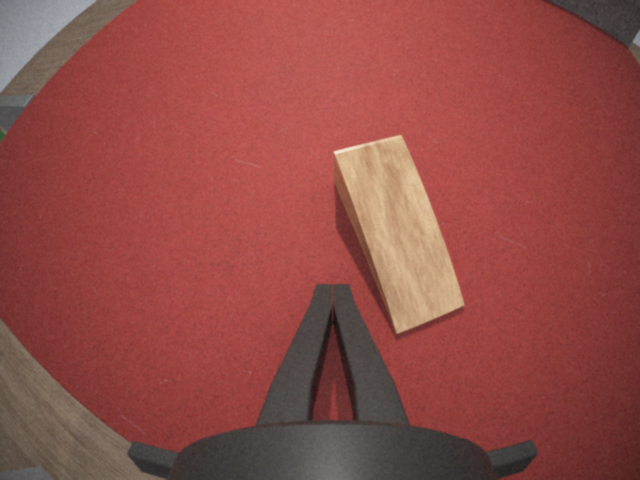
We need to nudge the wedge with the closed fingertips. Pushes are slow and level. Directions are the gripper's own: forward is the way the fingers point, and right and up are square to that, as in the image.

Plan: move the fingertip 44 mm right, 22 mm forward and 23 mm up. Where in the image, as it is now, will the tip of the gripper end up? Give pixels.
(409, 237)

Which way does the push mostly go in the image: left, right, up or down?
right

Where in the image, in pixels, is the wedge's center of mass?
(390, 211)

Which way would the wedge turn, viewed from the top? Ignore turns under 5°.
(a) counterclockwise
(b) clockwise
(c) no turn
a

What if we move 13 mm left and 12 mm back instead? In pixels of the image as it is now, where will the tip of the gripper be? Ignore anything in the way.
(306, 306)

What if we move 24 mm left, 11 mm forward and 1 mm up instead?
(289, 282)
